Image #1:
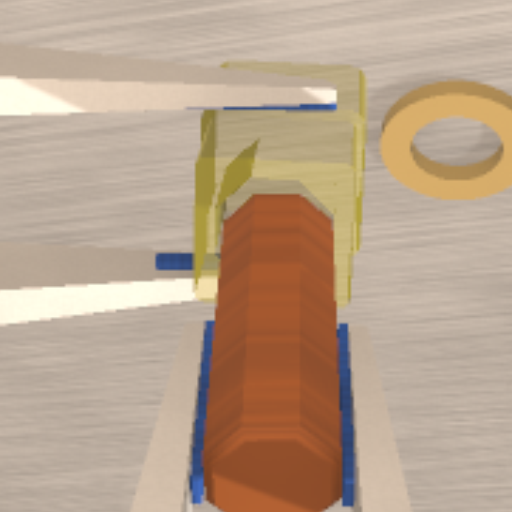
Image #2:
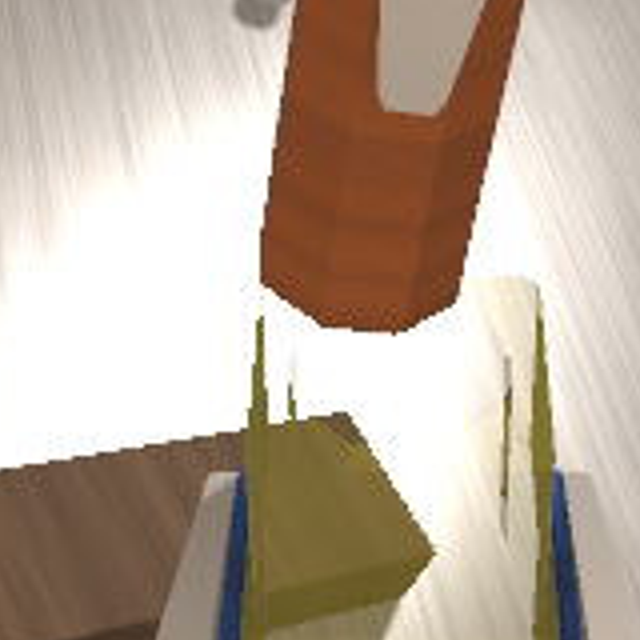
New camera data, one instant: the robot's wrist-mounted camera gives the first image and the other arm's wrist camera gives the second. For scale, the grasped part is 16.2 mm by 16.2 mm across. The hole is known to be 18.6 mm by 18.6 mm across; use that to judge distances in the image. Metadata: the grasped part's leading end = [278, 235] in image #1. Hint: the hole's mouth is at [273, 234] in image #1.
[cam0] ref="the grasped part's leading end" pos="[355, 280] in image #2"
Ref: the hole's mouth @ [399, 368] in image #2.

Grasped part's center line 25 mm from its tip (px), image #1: [276, 338]
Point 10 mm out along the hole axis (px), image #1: [269, 261]
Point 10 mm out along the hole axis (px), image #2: [399, 275]
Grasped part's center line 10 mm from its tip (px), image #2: [373, 180]
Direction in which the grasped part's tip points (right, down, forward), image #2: [-0.16, 0.81, 0.56]
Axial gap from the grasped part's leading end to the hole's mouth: 8.6 mm
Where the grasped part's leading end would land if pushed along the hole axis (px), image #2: [356, 358]
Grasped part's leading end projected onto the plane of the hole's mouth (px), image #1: [282, 213]
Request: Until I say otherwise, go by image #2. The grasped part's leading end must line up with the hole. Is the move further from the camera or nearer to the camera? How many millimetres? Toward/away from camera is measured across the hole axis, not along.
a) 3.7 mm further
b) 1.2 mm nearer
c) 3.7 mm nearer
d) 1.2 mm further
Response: b
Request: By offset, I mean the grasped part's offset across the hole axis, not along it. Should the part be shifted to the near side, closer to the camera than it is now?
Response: Yes
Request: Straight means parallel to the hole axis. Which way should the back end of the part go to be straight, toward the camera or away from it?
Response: Toward the camera, by 3°.
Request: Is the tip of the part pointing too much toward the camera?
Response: Yes
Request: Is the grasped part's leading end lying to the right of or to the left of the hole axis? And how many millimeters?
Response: 3.7 mm left
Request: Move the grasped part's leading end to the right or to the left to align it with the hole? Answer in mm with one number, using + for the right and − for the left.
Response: 3.7
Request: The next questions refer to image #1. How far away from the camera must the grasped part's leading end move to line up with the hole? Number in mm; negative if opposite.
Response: 3.8
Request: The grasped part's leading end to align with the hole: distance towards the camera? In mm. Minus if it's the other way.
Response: -3.8
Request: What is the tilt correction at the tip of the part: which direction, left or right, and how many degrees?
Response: Right, 4°
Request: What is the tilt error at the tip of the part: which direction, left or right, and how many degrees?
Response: Left, 4°
